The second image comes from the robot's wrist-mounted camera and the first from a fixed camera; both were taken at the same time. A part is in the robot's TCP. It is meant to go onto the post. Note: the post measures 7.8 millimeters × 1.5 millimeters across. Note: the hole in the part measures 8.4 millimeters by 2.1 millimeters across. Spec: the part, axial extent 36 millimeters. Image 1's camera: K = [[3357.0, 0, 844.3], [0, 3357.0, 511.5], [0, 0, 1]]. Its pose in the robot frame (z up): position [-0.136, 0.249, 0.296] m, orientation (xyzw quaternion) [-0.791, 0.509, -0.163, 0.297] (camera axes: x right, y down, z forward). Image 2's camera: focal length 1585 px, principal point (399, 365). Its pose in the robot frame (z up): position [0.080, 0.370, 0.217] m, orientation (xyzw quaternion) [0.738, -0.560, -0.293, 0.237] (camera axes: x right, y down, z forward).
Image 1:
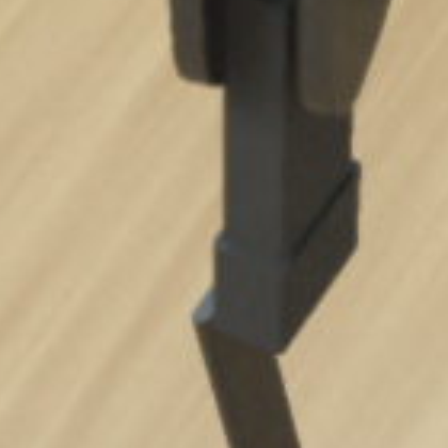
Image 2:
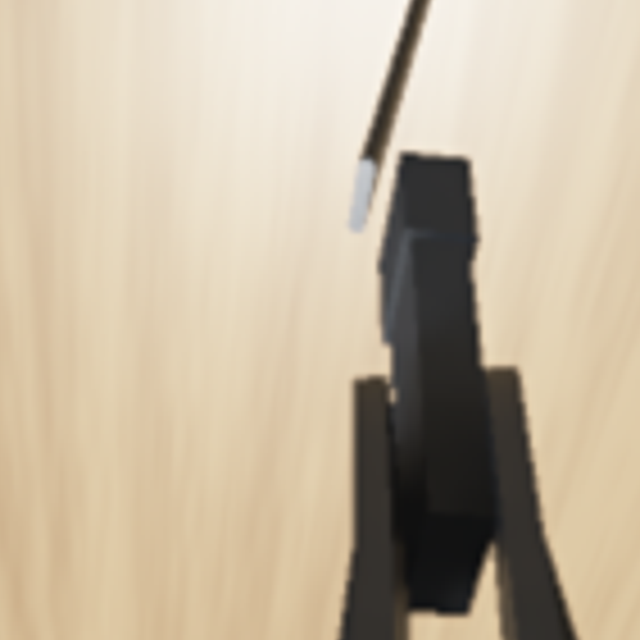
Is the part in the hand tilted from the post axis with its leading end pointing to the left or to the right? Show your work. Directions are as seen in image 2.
Leading end at (422, 210)
30 mm back along its center line: (444, 493)
If it were straight, that would be at (354, 479)
The difference has a component of 90.7 px to the right
At about 14.6 px/mm, that's 90.7 / 14.6 = 6.2 mm
Its rear end leans asin(6.2 / 30) = 12° that way, so its leading end points to the left
Answer: left
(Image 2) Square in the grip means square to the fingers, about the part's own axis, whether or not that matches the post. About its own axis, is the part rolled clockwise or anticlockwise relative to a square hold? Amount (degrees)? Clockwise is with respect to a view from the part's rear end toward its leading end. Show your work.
Across its leading end, its midline runs from (387, 207) to (458, 214)
Square in the fingers, that would run from (387, 213) to (458, 208)
So it's rolled about 13° clockwise
Answer: 13 degrees clockwise
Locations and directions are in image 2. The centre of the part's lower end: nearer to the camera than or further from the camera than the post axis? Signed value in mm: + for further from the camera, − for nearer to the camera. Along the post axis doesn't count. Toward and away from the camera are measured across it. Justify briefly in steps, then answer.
Image 2: leading end at (422, 210), post at (360, 197)
Image 1: leading end at (286, 287), post at (221, 285)
Let g be the gap along the axis, d the offset away from image 2's camera, and s the offset to the right in image 2
s ≈ 5.2 mm
In image 2 it looks -0.5 mm out along the axis: 0.63 g + 0.78 d - 0.02 s = -0.5
In image 1 it looks -1.3 mm out along the axis: 0.71 g - 0.51 d - 0.49 s = -1.3
Solving: g = 0.9 mm, d = -1.2 mm
Answer: -1.2
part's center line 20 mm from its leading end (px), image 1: (289, 109)
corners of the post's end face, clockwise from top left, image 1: (236, 249), (253, 253), (205, 323), (187, 318)
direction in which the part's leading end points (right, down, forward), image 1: [-0.15, 0.57, 0.81]
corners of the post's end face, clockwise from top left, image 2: (357, 159), (375, 163), (363, 235), (346, 231)
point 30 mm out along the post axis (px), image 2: (280, 460)
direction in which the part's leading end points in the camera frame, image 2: [-0.04, -0.71, 0.70]
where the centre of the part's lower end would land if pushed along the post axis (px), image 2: (424, 204)
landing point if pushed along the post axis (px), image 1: (288, 295)
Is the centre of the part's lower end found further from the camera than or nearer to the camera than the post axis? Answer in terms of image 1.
nearer
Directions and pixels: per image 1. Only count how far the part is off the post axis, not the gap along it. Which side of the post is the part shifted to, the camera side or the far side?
The camera side, 2.7 mm.
